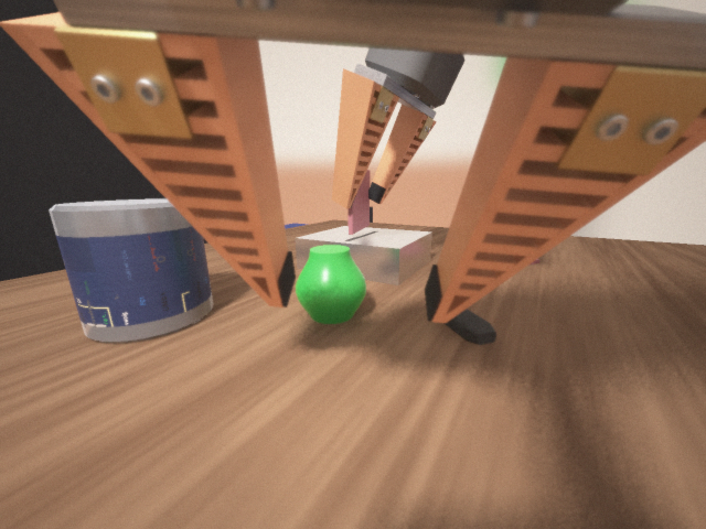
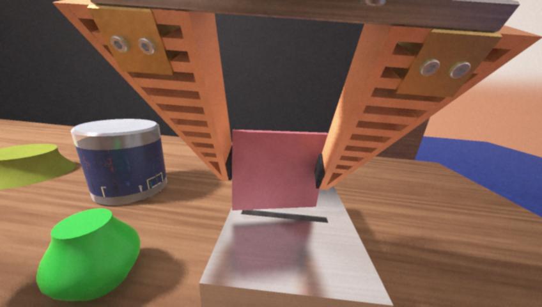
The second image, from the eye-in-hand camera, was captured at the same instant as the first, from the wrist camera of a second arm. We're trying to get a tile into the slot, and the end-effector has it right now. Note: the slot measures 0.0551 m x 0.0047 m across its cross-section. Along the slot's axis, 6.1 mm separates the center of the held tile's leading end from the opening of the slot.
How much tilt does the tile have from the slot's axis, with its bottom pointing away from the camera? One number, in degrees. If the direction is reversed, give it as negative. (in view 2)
0
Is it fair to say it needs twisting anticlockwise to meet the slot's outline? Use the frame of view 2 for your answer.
No
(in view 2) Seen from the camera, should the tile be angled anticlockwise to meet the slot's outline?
No
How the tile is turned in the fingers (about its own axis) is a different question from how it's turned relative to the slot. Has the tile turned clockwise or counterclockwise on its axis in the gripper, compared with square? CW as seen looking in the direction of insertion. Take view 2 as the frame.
counterclockwise
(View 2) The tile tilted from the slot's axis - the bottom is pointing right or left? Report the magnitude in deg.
left, 1°
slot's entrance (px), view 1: (363, 235)
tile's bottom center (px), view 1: (360, 229)
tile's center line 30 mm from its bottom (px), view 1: (359, 193)
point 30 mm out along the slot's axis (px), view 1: (363, 200)
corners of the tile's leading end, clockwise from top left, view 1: (348, 234), (366, 225), (369, 225), (352, 234)
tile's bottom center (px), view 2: (275, 207)
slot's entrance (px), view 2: (283, 215)
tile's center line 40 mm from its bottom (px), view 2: (281, 147)
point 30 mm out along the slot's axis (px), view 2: (288, 174)
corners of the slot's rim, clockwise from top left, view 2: (242, 209), (326, 217), (327, 222), (240, 213)
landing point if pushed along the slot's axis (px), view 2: (274, 215)
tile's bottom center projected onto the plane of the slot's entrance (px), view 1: (360, 236)
